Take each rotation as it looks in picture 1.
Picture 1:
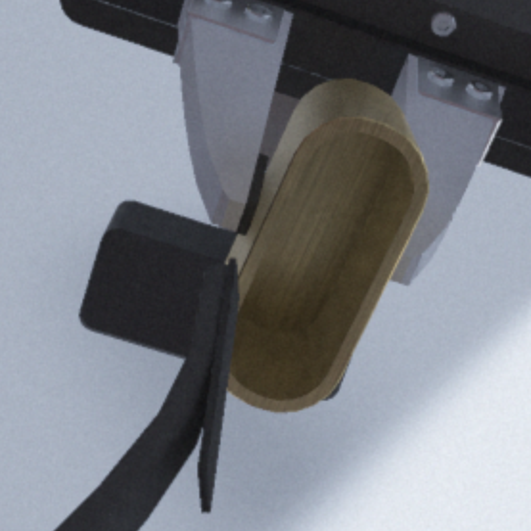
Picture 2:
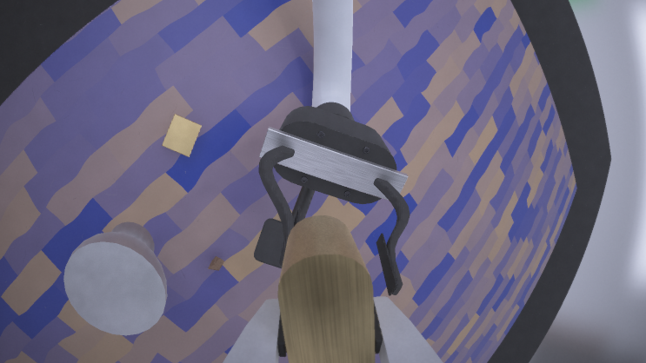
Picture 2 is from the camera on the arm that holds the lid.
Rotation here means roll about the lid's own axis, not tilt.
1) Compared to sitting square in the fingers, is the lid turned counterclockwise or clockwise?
Clockwise

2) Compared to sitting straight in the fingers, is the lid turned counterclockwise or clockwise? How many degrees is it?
Clockwise, 6°
